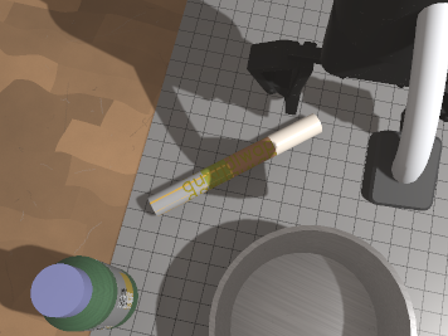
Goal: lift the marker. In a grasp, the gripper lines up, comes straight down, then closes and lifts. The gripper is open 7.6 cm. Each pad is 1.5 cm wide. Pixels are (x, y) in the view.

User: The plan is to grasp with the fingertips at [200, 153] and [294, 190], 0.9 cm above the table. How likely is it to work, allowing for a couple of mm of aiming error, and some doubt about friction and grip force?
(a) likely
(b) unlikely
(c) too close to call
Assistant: c
